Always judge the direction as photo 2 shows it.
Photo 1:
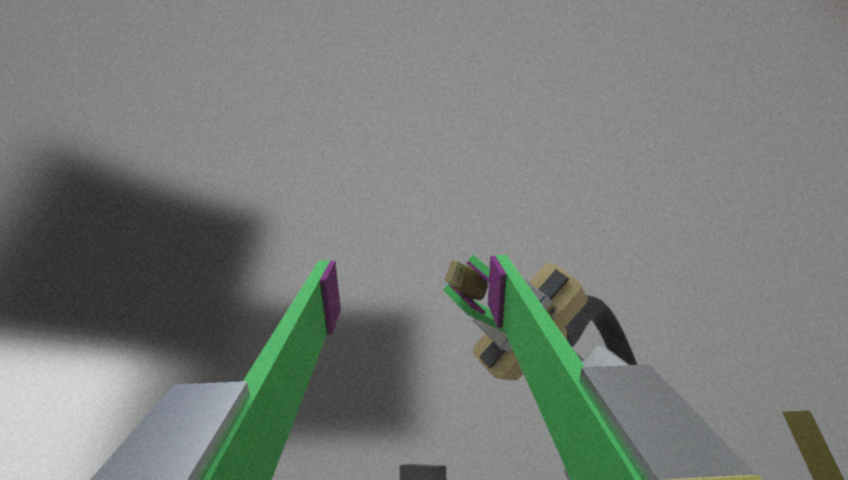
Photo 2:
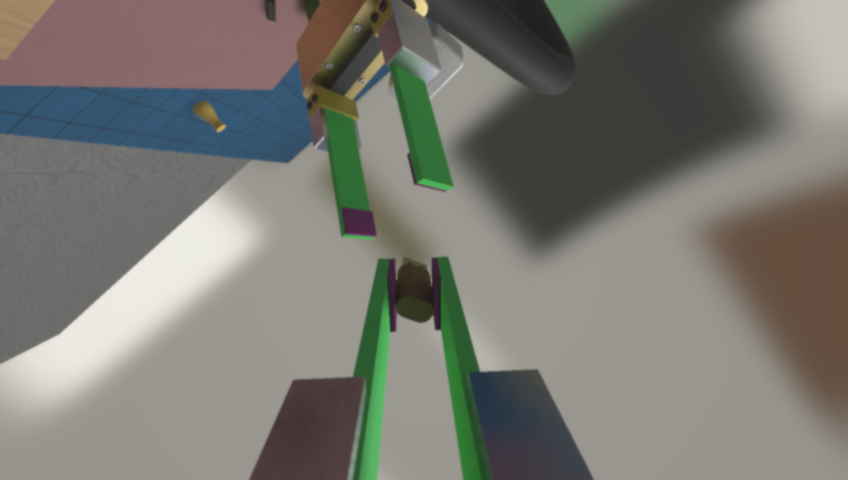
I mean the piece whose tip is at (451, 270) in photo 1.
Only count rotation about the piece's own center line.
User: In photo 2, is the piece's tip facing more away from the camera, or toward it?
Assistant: Away

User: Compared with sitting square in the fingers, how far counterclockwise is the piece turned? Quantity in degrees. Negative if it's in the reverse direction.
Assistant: -25

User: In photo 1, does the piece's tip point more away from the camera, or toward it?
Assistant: Toward
